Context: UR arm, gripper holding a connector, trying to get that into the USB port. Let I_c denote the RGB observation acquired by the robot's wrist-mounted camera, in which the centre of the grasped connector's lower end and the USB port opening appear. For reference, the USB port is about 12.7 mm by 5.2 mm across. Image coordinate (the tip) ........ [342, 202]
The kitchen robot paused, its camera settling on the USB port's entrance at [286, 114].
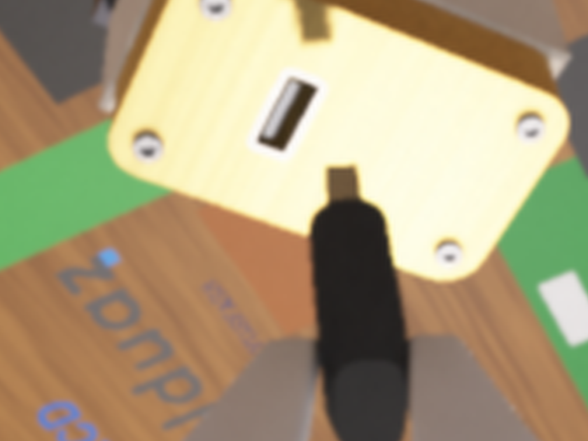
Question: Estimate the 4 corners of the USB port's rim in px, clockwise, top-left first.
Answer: [288, 72], [322, 85], [285, 155], [251, 143]

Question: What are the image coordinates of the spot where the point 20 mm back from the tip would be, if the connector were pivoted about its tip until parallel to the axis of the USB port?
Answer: [352, 302]

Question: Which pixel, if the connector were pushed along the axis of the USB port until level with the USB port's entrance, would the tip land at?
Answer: [334, 108]

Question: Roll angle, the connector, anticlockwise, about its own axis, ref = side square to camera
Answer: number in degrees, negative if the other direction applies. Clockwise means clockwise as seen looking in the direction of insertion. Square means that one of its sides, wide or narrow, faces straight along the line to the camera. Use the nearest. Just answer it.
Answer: -4

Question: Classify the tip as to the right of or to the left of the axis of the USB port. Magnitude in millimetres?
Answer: right, 6.7 mm

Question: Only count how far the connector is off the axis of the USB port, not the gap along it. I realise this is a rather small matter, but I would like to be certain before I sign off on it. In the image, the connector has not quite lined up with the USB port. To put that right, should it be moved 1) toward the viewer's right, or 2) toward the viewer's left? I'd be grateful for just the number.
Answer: 2

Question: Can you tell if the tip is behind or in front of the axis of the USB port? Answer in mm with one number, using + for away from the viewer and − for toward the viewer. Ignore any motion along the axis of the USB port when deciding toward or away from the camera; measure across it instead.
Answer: -0.5

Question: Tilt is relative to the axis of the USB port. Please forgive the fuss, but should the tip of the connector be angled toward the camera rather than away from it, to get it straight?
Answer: Yes

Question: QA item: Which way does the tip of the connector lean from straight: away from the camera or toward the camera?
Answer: The tip leans 2° away from the camera.

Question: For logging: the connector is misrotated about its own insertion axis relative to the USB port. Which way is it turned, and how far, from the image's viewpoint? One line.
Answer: counterclockwise 28 degrees
